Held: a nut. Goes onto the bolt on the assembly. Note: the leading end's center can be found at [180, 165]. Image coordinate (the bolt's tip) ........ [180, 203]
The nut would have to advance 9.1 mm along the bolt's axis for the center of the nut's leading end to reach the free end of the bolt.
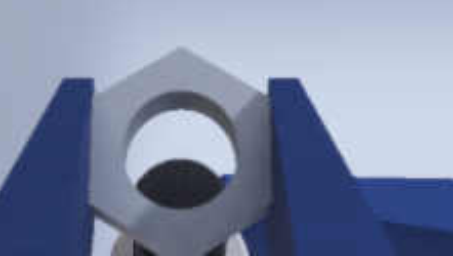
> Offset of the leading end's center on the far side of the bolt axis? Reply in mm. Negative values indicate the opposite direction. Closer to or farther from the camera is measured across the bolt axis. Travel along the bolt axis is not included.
0.0

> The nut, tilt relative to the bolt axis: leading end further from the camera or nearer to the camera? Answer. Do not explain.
further

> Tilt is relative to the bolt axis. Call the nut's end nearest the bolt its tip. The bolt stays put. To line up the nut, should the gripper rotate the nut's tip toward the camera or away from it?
Rotate the tip 14° toward the camera.
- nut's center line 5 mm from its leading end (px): [180, 155]
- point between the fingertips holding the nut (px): [180, 143]
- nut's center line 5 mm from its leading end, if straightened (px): [180, 142]
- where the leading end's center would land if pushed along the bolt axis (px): [180, 202]
